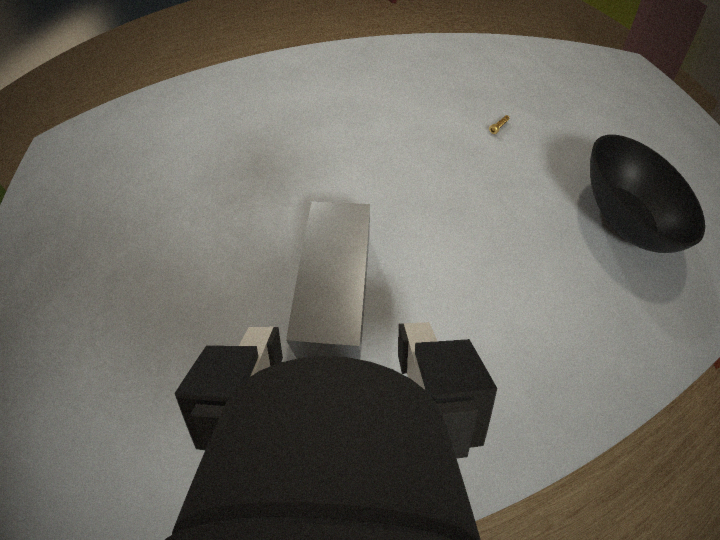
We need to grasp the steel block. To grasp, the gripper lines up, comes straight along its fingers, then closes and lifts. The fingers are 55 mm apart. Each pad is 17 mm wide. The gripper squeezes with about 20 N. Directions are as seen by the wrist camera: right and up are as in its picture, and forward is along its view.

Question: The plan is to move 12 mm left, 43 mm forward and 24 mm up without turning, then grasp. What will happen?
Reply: It's held firmly, and lifts cleanly.
